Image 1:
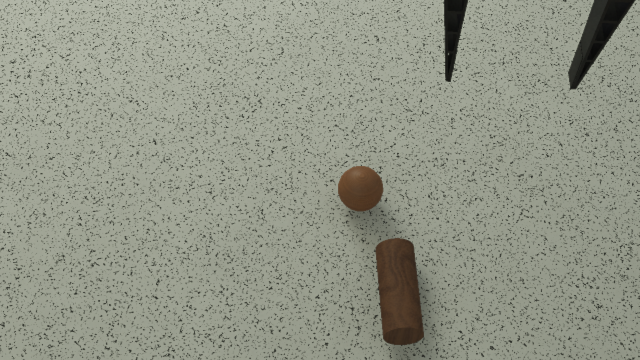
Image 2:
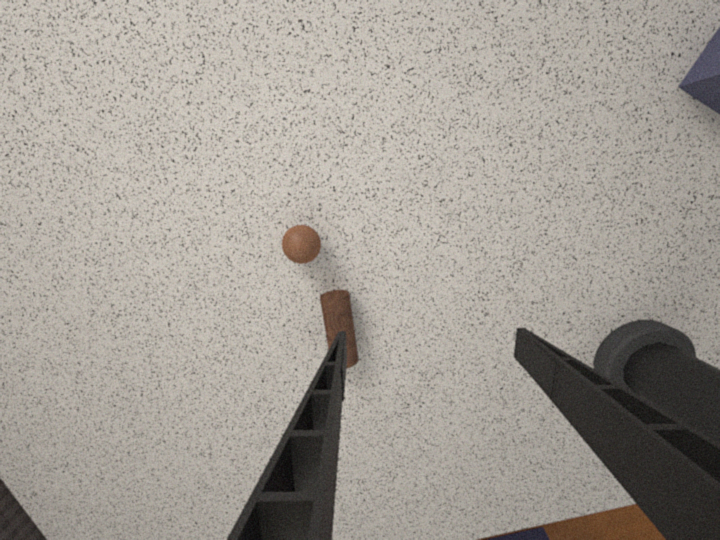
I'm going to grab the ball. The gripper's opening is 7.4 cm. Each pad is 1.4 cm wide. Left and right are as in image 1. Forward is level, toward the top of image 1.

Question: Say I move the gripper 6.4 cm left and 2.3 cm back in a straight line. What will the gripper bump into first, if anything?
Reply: Nothing
